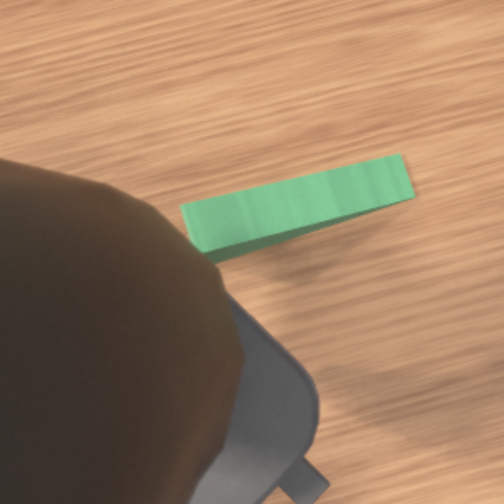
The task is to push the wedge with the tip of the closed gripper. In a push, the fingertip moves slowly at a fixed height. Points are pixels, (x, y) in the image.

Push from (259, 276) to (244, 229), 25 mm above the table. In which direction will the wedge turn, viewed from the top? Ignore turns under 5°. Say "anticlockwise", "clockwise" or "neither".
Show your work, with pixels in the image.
In the image, it goes mostly up.
The center of mass is at (273, 214). Projected to the push's height, it's at (271, 210).
The push's line passes left of the center of mass.
Pushing up, left of the center of mass, turns it clockwise.
Answer: clockwise
